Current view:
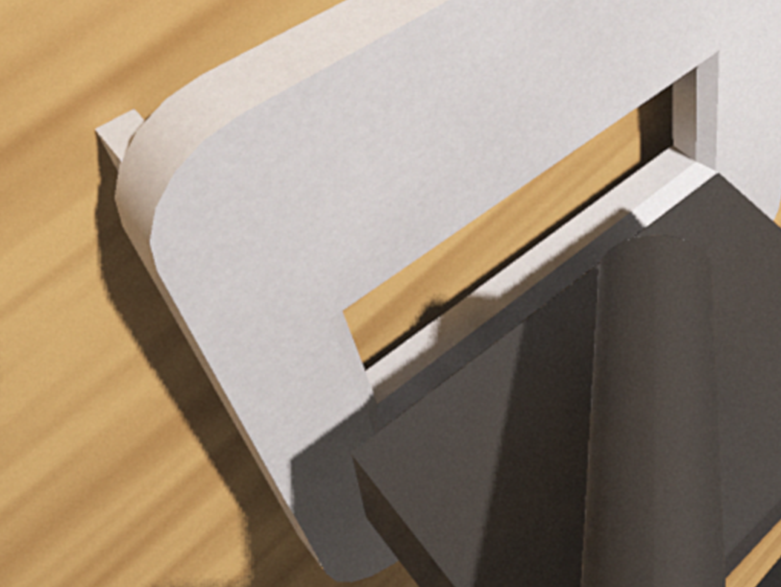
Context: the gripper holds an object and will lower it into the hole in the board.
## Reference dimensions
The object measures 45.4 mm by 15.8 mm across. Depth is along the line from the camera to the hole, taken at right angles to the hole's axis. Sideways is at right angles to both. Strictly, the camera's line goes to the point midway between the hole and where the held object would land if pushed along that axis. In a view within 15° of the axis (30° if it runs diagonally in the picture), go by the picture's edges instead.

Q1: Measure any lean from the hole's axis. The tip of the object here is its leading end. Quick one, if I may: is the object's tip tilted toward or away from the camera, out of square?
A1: Toward
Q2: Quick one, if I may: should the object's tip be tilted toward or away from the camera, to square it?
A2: Away
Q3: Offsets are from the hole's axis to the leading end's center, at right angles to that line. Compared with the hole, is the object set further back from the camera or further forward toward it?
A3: Further forward
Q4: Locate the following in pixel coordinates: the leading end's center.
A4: [552, 332]
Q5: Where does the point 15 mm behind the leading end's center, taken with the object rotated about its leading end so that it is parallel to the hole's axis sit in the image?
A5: [654, 430]
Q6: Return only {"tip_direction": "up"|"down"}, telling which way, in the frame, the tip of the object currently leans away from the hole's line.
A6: {"tip_direction": "up"}
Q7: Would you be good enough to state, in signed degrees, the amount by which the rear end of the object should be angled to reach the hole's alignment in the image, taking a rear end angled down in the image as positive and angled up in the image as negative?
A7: -3°
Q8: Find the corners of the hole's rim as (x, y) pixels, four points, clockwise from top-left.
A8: [351, 318], [708, 68], [706, 169], [387, 415]
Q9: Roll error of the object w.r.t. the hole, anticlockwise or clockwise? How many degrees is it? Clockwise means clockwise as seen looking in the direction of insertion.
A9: 2° clockwise
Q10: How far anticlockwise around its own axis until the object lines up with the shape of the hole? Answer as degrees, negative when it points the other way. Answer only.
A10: 2
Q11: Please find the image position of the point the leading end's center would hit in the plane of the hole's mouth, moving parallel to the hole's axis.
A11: [501, 284]
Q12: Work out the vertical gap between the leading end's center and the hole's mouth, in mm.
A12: 8.3
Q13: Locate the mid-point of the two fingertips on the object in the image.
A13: [654, 376]
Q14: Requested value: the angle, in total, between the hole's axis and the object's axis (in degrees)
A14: 10
